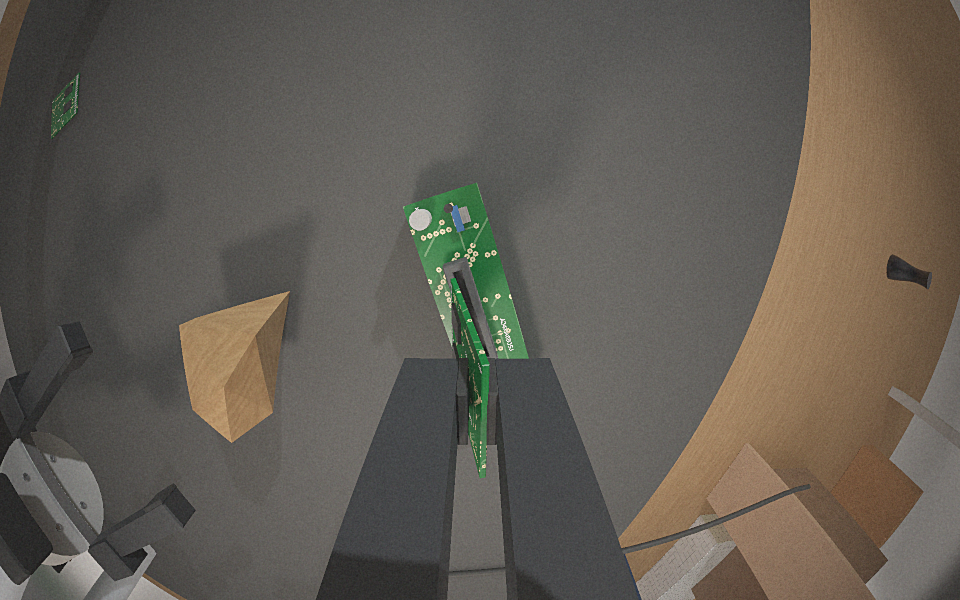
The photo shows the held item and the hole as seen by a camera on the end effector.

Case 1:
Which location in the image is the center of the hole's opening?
[471, 316]
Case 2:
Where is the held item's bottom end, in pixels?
[453, 325]
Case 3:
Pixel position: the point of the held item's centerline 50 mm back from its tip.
[481, 421]
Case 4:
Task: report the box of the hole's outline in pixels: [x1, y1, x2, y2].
[452, 270, 489, 359]
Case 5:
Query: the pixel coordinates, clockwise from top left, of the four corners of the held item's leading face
[450, 278], [455, 277], [456, 367], [452, 368]
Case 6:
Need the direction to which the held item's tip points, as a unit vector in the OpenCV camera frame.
[-0.18, -0.38, 0.90]
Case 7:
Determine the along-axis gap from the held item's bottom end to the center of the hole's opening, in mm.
11.8 mm
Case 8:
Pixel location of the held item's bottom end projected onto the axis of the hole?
[471, 328]
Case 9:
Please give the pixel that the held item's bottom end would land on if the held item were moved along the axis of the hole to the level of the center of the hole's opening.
[455, 314]
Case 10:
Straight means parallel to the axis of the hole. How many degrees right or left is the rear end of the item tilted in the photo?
10° right.
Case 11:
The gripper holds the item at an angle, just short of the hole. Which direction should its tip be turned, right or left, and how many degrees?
Right, 10 degrees
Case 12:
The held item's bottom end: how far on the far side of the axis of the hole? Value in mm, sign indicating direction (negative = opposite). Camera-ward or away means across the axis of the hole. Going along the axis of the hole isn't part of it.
-0.6
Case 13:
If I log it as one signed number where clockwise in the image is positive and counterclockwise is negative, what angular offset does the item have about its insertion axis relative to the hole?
17°
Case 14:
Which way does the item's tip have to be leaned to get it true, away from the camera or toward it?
Away
